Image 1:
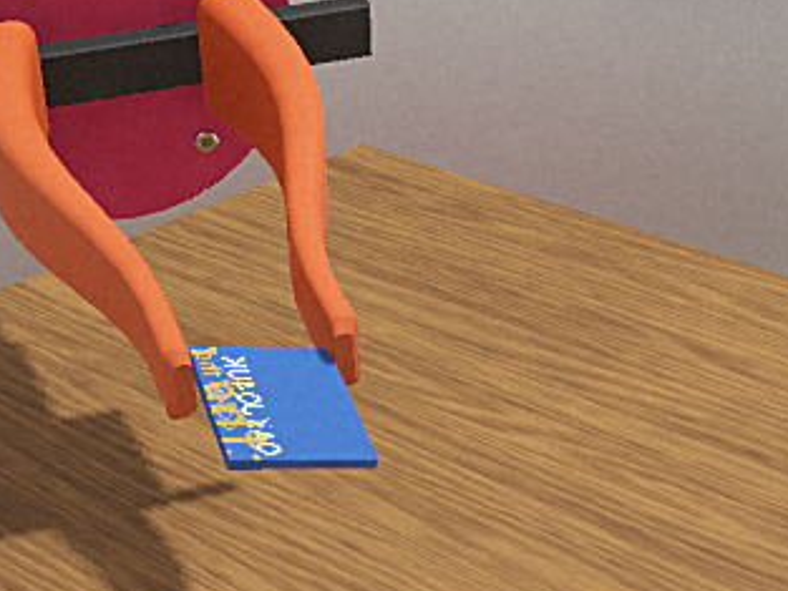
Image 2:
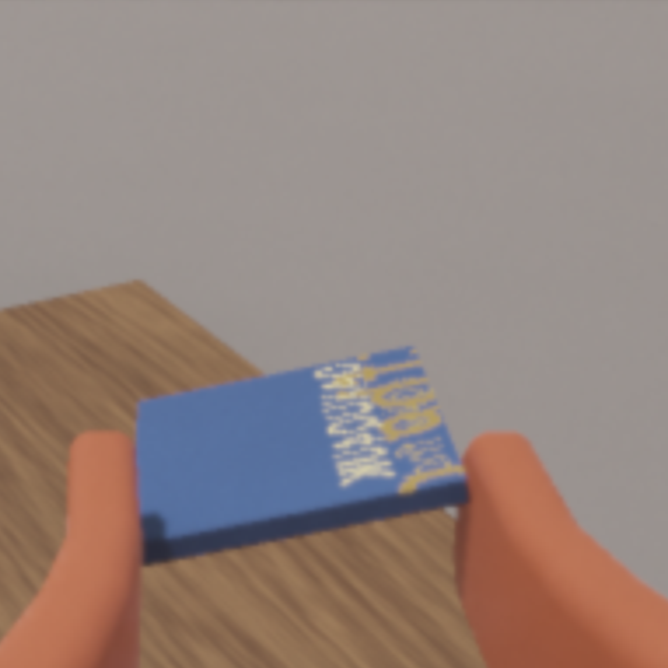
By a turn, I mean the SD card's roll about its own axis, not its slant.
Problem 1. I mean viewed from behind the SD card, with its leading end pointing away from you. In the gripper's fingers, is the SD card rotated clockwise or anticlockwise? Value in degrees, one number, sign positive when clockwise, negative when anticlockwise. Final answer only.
-13

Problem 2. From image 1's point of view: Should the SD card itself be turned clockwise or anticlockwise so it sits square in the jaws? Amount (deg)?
13° anticlockwise

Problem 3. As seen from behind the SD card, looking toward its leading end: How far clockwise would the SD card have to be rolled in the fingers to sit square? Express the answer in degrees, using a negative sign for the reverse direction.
+13
